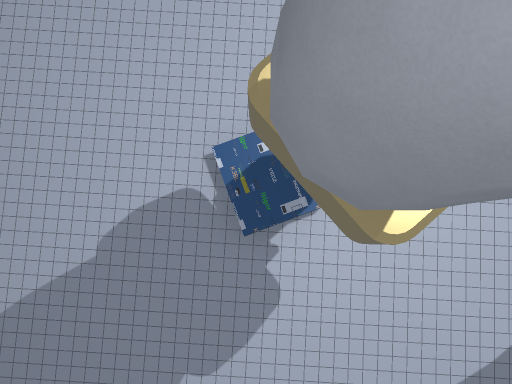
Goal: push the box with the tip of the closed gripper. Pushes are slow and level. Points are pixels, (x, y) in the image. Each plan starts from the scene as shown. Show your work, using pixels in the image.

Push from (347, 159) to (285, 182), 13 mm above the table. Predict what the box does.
Center of mass: (266, 178)
Looking along the push, its line passes 10 mm left of the center of mass.
Pushing on the left turns it clockwise.
Answer: It slides, and turns clockwise by about 5° (seen from above).

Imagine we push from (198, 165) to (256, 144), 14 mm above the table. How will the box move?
Center of mass: (266, 178)
Looking along the push, its line passes 34 mm left of the center of mass.
Pushing on the left turns it clockwise.
Answer: It slides, and turns clockwise by about 35° (seen from above).

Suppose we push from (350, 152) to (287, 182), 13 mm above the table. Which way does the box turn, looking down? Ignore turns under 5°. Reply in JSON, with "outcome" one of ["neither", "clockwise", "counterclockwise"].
Center of mass: (266, 178)
Looking along the push, its line passes 13 mm left of the center of mass.
Pushing on the left turns it clockwise.
Answer: {"outcome": "clockwise"}
